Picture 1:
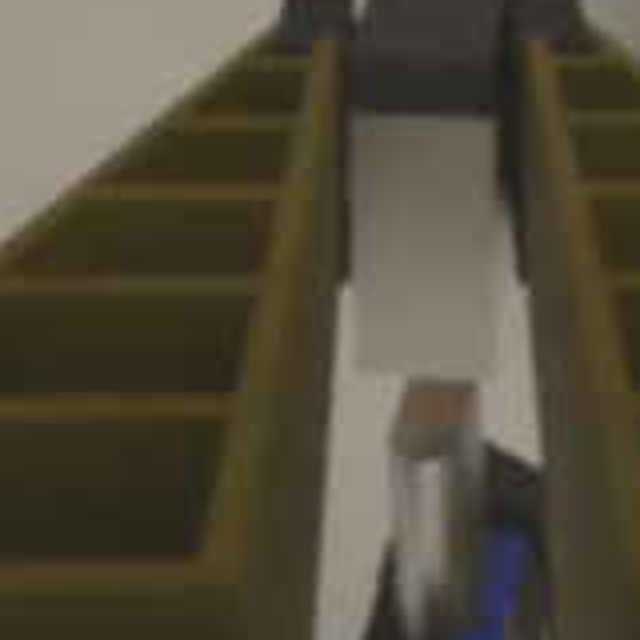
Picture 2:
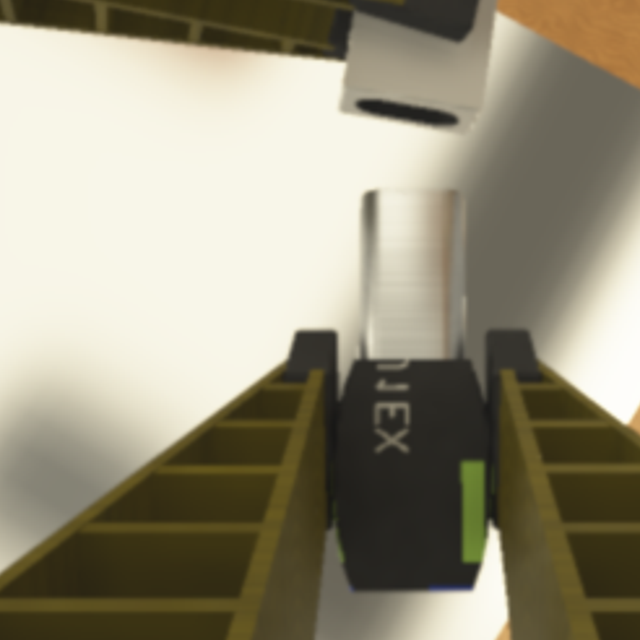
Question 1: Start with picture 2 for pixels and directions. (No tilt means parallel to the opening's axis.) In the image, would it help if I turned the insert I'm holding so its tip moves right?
Yes

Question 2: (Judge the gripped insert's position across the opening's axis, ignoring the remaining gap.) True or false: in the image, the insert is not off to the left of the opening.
True

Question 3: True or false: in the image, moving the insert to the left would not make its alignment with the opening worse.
True

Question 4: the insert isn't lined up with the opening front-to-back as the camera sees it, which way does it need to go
forward, toward the camera

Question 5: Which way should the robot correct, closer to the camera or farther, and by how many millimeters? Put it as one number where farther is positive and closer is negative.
-0.9 mm
